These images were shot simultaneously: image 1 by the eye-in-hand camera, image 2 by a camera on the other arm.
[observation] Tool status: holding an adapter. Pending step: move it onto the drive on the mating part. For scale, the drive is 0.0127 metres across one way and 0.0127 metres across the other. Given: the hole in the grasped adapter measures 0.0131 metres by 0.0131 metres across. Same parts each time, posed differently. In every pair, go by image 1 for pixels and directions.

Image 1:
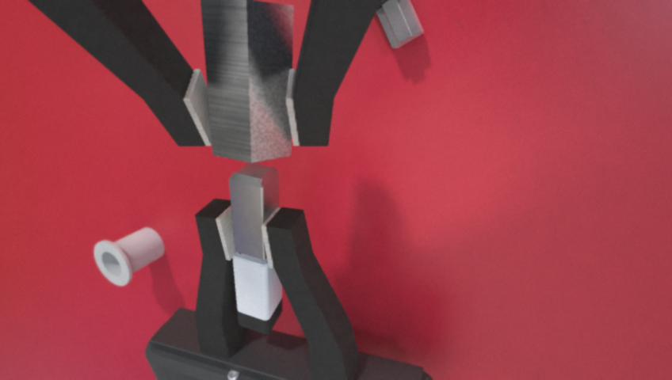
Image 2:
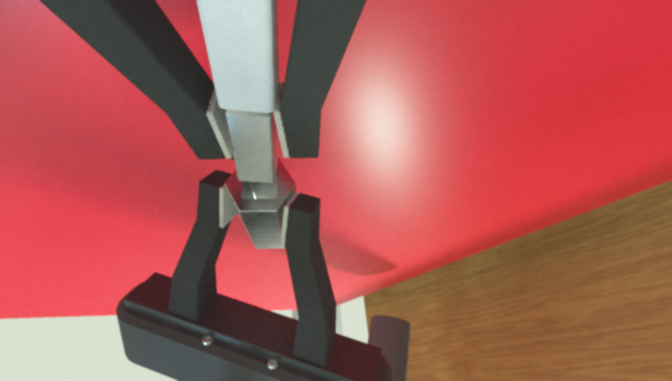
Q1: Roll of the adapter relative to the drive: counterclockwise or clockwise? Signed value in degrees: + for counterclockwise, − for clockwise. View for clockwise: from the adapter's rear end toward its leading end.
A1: -2.9

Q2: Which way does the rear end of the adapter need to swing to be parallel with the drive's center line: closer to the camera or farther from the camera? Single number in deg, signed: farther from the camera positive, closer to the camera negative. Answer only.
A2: -7.2

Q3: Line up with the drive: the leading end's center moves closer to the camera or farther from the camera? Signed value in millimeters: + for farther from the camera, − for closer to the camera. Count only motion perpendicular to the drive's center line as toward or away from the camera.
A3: 0.1

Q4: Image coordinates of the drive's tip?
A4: [254, 169]

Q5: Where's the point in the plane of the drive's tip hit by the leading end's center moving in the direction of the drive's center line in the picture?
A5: [254, 170]

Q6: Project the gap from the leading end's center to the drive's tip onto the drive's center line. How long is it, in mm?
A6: 7.6 mm

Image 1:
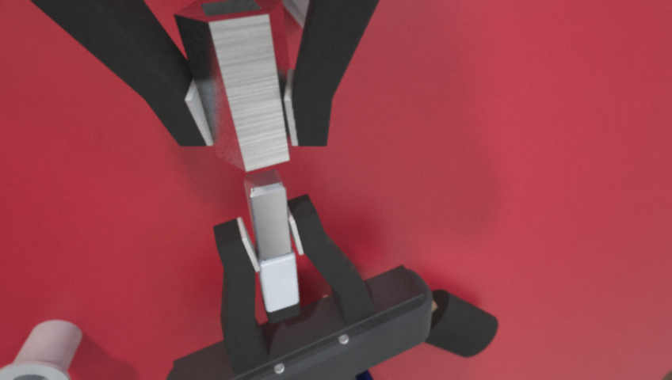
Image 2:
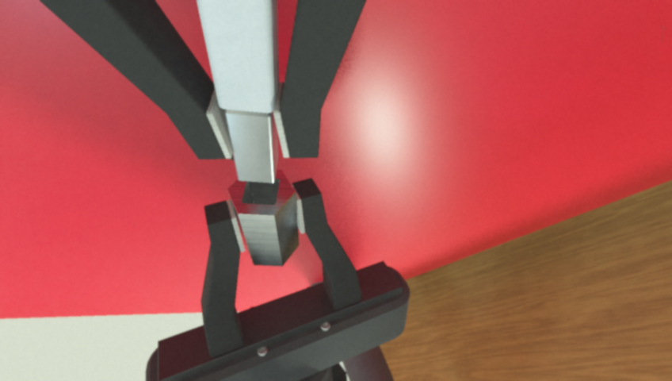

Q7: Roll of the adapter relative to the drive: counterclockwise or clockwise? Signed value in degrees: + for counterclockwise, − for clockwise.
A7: 1.4

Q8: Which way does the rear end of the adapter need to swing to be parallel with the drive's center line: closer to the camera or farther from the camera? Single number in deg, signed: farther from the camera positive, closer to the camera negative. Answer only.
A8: 3.8

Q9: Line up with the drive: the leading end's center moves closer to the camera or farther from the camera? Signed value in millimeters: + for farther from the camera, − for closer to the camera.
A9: 0.0

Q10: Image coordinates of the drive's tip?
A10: [263, 178]

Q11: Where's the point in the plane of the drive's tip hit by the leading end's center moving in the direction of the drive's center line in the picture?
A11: [263, 178]

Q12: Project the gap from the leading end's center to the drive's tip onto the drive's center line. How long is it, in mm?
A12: 12.6 mm

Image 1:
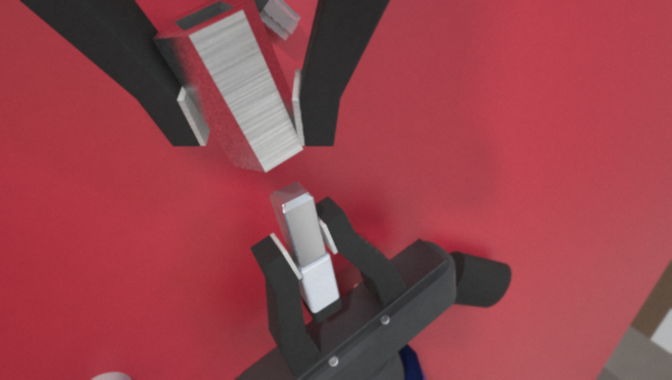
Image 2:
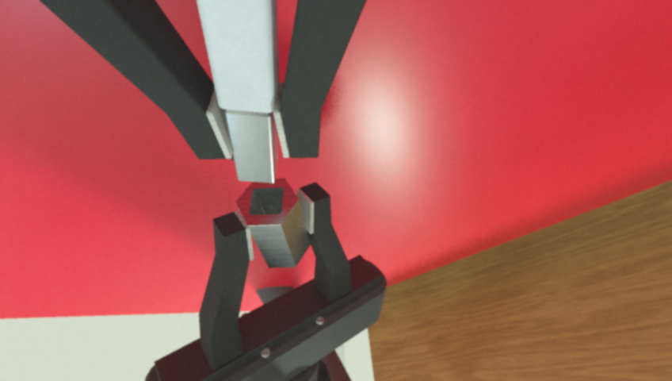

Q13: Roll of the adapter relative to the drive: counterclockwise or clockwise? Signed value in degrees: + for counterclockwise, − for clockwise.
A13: -1.3

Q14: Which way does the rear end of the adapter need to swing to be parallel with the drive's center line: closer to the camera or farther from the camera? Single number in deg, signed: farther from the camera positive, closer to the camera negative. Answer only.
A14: 2.9

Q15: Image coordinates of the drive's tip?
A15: [289, 192]

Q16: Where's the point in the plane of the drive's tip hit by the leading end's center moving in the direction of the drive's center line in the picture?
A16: [284, 193]

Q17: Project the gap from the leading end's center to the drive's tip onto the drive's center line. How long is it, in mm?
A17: 20.7 mm

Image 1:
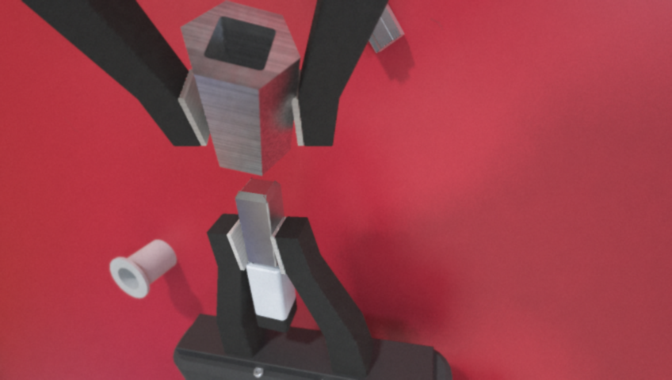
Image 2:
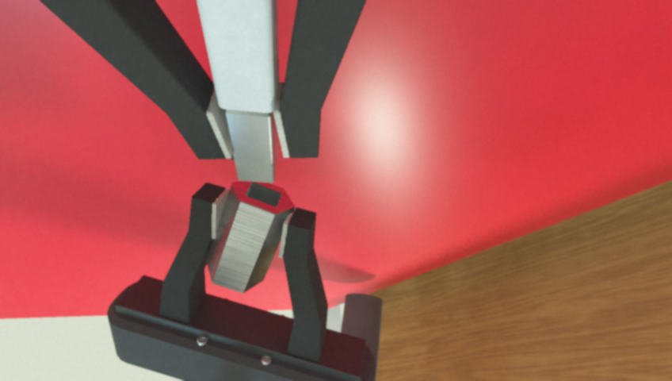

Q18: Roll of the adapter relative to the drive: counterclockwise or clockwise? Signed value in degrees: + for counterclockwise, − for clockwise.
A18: 8.3

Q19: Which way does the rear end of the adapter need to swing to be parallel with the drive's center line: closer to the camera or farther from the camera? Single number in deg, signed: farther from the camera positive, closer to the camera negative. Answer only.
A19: 33.2

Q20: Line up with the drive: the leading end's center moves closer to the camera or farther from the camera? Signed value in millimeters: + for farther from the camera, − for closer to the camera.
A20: -1.5

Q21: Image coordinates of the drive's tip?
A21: [257, 186]

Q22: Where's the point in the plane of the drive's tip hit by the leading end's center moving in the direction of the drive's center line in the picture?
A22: [257, 184]

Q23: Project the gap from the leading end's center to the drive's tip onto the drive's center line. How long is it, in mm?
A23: 16.9 mm

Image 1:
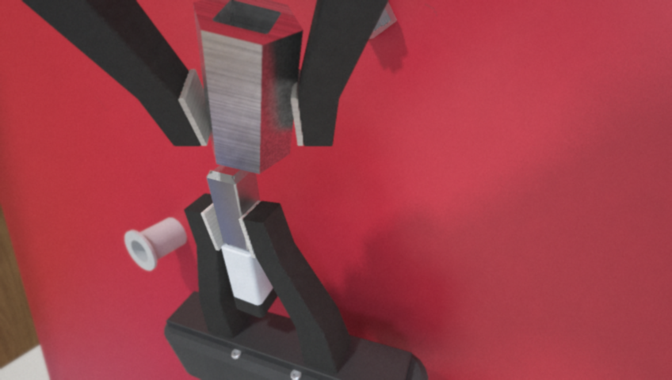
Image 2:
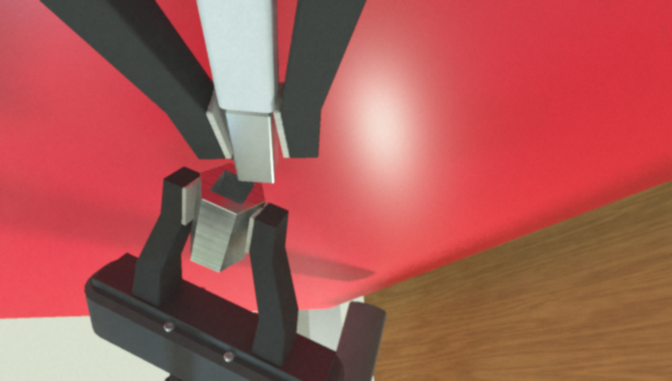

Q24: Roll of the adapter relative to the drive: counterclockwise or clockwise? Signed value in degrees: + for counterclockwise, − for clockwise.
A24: 15.5

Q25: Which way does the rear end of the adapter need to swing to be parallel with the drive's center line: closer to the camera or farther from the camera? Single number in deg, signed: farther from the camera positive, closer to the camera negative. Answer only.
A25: 17.3

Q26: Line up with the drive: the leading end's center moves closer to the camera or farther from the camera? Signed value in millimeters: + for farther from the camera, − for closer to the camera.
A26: 6.9

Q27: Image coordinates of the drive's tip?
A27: [230, 167]

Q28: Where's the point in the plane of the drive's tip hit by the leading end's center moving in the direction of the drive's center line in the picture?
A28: [254, 173]

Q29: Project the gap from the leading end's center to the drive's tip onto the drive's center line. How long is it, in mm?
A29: 10.9 mm
